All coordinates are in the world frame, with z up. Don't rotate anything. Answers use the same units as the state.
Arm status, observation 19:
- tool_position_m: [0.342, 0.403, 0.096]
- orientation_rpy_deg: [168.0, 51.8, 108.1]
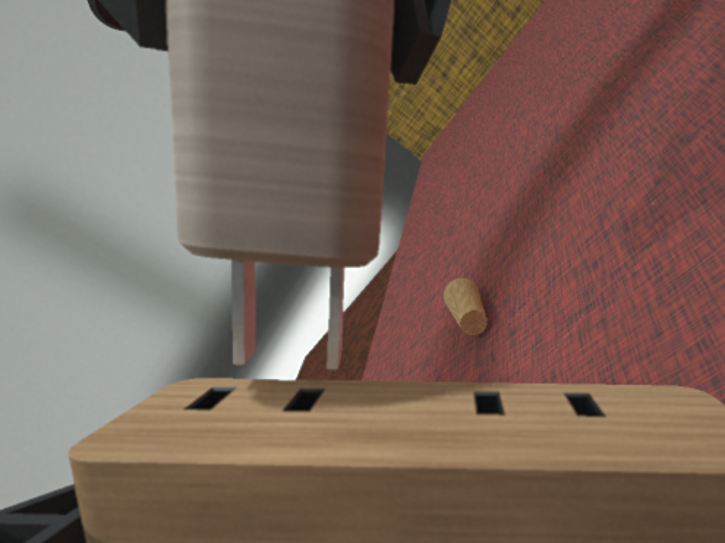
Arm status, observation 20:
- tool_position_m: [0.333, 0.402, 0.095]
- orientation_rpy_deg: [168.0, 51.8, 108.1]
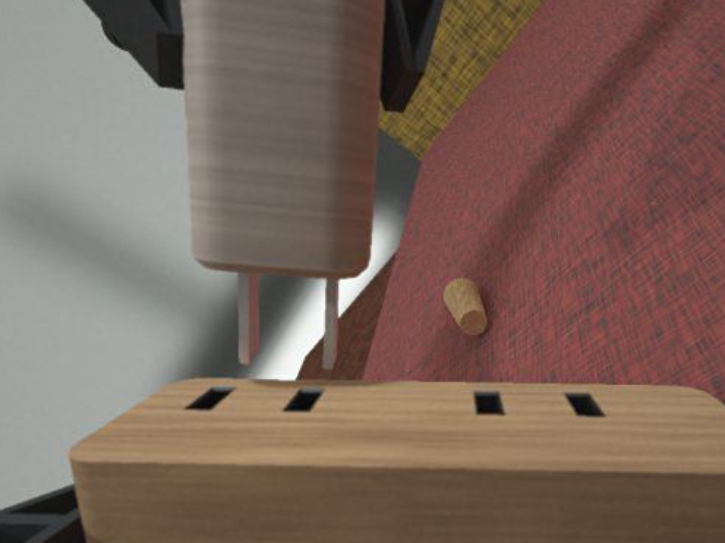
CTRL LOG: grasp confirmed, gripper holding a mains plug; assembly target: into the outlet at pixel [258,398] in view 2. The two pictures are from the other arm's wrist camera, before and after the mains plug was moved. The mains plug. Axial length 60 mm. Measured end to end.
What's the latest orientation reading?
[168.0, 51.8, 108.1]
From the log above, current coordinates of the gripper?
[0.333, 0.402, 0.095]
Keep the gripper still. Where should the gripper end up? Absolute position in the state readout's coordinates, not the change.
[0.333, 0.402, 0.095]
